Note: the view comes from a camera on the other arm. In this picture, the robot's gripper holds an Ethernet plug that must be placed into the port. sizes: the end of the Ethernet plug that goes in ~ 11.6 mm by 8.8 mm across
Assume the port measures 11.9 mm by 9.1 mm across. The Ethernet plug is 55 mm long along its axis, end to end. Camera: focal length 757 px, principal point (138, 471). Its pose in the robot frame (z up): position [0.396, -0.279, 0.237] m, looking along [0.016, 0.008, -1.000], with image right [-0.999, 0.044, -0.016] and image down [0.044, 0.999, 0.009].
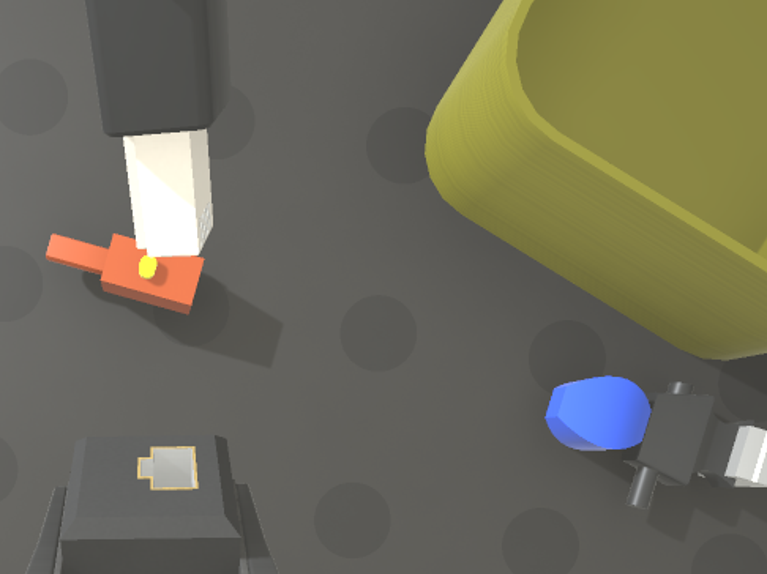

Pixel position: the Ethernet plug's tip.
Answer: (181, 241)
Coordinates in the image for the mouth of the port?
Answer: (173, 467)
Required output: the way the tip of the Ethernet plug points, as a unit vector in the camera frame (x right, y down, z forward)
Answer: [0.12, 0.82, 0.56]
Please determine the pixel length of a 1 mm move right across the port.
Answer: 5.8
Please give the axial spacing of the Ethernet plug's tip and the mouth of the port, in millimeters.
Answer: 41.4 mm
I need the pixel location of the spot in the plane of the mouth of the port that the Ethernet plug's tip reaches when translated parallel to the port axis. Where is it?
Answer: (181, 494)
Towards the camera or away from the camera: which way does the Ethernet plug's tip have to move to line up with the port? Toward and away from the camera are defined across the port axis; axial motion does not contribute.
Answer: Away
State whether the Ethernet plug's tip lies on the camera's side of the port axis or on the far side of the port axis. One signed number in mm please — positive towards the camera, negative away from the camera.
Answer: 7.7
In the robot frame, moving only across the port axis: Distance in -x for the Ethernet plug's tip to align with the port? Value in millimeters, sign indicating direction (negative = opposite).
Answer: -0.9
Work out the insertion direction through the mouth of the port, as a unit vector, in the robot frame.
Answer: [0.01, 0.83, -0.56]
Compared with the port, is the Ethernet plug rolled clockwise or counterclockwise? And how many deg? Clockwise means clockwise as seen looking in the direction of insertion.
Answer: Clockwise, 13 degrees
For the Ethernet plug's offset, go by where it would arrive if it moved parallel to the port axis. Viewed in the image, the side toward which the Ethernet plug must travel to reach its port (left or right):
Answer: Left
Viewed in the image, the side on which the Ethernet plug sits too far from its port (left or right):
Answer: Right
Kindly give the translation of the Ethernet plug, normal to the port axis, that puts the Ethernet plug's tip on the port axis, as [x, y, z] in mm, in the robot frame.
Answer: [0.9, -4.4, -6.4]
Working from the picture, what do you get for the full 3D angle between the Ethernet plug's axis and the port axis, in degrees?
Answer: 5 degrees
